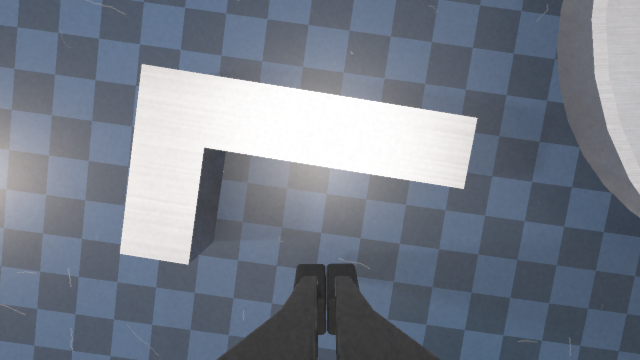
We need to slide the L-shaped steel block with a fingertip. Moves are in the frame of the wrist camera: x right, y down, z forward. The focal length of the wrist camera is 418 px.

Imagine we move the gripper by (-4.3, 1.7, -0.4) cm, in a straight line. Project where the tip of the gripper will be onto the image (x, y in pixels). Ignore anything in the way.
(187, 337)

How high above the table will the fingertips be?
1.8 cm

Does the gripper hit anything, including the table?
No.
